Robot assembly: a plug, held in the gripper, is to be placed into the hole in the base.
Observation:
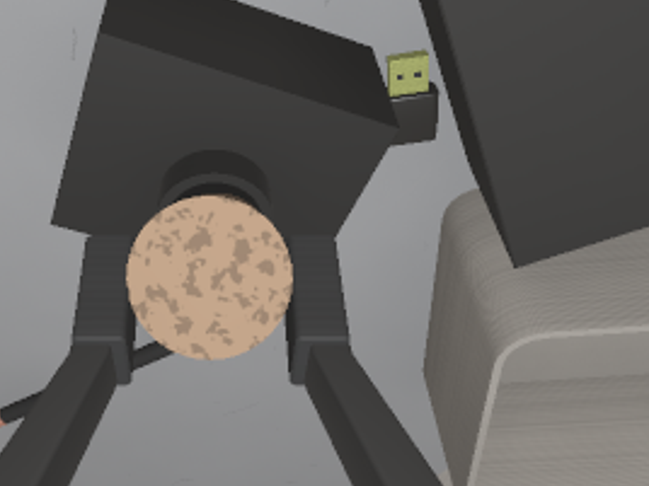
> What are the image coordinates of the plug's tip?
(217, 247)

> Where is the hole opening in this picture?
(214, 221)

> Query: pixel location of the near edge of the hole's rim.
(214, 182)

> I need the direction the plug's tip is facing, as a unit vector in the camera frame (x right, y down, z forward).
[0.04, -0.16, 0.99]

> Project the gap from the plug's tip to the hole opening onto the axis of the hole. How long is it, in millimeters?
33.2 mm

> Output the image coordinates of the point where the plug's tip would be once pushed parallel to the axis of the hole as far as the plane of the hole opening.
(217, 162)

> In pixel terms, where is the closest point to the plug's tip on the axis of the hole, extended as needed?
(214, 308)

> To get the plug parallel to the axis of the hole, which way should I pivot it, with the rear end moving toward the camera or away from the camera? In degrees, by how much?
Away, 34°

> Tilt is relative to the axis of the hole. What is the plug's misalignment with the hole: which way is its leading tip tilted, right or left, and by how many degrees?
Right, 2 degrees

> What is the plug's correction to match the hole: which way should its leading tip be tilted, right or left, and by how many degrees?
Left, 2 degrees

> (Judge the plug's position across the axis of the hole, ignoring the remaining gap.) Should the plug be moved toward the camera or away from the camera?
away from the camera
